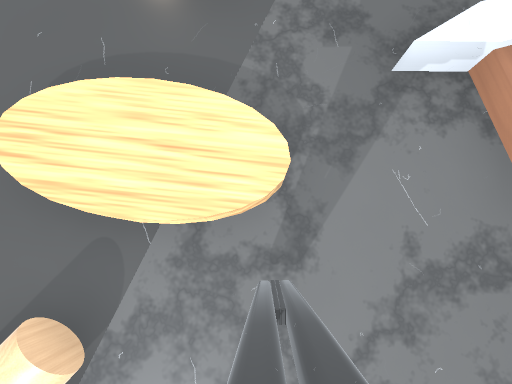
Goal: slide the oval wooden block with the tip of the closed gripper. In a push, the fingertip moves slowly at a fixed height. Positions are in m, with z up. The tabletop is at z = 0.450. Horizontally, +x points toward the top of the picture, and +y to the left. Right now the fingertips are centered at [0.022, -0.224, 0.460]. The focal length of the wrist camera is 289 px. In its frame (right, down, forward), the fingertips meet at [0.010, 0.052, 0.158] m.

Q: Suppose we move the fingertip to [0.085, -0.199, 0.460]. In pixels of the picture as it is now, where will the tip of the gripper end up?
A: [230, 175]

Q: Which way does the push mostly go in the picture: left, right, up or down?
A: up

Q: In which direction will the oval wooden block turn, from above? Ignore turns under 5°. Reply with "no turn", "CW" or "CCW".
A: CCW

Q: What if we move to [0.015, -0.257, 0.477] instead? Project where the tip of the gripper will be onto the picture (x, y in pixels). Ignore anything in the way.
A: [343, 305]
